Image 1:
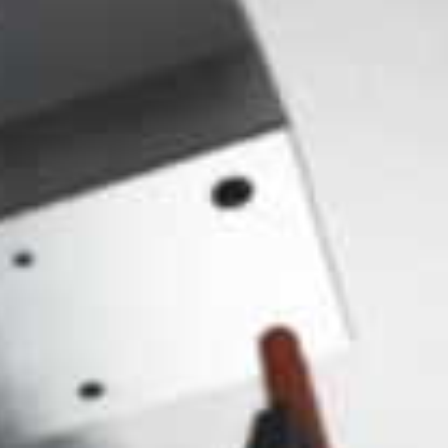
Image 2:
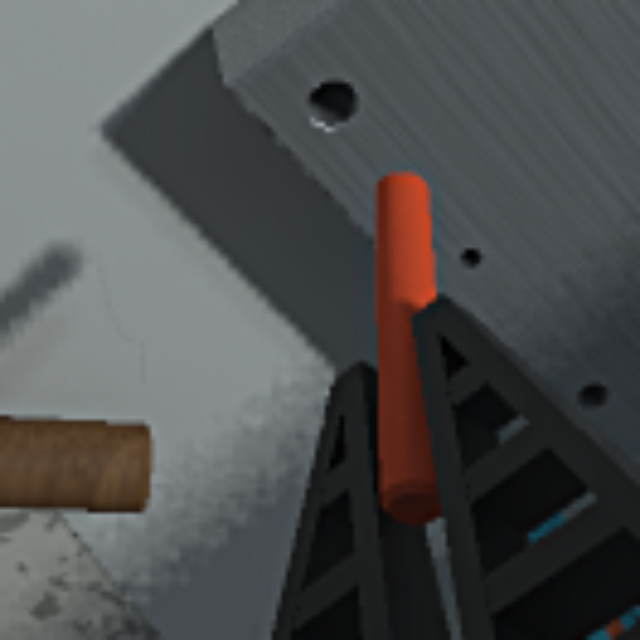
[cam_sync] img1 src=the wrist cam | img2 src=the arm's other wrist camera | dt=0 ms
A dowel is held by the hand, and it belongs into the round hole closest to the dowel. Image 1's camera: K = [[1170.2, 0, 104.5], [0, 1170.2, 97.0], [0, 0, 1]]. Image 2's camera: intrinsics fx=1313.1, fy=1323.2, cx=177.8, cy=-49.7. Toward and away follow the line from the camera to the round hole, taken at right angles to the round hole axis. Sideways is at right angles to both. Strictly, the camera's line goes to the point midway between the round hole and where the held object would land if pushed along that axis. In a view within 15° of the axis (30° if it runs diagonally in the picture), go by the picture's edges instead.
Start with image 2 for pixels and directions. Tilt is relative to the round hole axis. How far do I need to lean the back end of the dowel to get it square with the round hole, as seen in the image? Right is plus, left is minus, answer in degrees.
14°
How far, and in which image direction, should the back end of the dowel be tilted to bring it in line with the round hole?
14° to the right
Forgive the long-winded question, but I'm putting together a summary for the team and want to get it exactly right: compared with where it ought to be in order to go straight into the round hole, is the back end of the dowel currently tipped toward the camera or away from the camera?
Away
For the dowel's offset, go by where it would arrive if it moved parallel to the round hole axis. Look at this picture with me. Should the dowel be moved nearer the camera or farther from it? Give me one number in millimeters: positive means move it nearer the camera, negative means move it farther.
-1.1 mm
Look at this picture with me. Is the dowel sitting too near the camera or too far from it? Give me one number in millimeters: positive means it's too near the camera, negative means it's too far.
+1.1 mm
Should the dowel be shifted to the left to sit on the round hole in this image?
Yes
